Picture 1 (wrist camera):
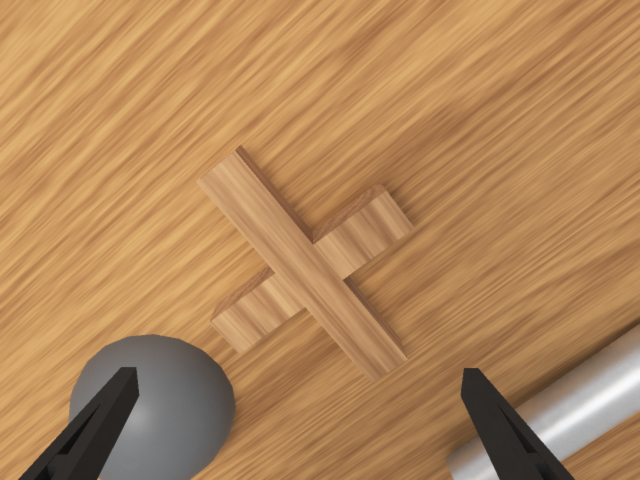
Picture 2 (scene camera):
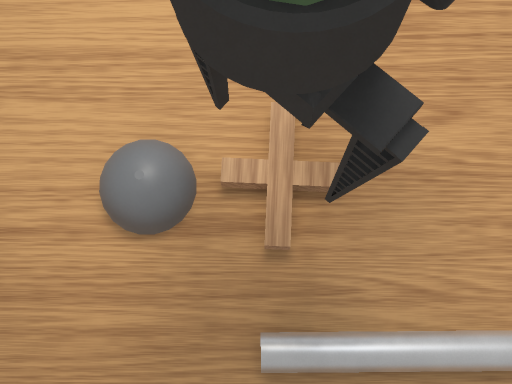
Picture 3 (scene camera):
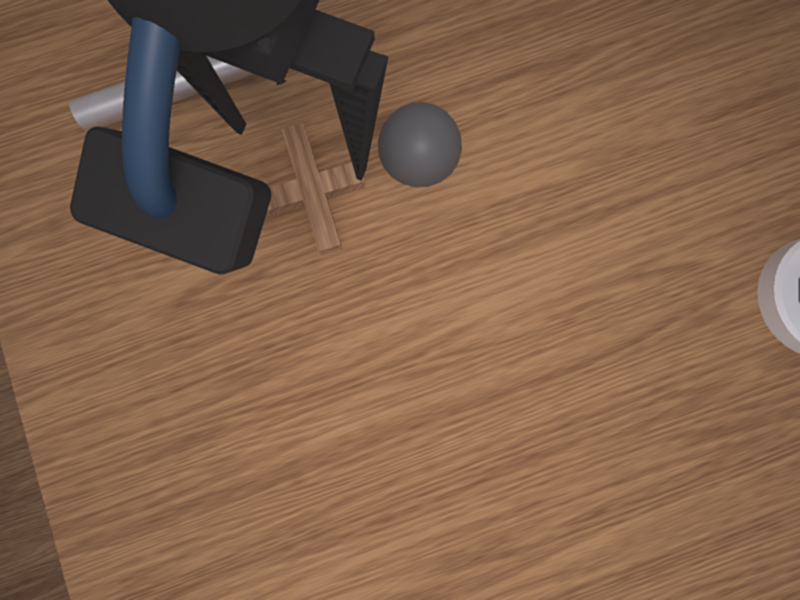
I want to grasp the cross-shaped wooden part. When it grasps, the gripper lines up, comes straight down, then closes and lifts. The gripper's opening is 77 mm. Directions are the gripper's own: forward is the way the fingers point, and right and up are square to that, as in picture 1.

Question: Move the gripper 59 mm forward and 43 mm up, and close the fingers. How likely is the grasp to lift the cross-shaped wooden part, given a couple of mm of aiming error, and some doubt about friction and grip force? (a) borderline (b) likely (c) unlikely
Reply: a
